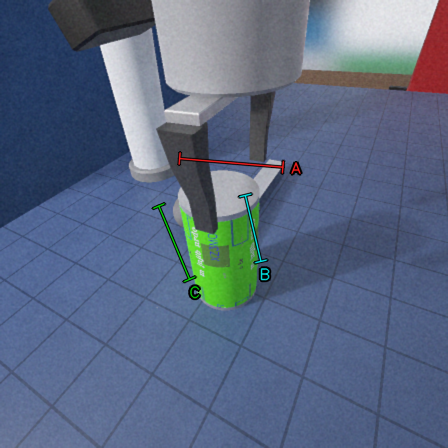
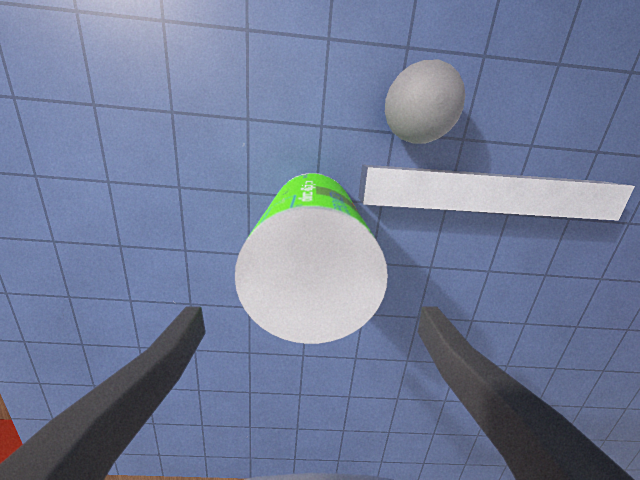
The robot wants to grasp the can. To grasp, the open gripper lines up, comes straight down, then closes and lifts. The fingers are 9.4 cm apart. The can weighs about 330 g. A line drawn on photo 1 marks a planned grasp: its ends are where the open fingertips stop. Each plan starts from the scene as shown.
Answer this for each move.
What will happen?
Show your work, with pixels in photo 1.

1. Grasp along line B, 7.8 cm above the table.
Open fingertips: (245, 195) and (260, 261)
Way in: clear.
The fingers overlap it by 4.4 cm from their tips.
They meet a corner or a slope.
That's too steep for friction to hold.
Answer: It slips out as the fingers close.

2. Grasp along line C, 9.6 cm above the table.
Open fingertips: (158, 206) and (189, 279)
Way in: clear.
Between the pads: nothing. They close 0.6 cm to the side of it.
Answer: The fingers miss it, and close on air.
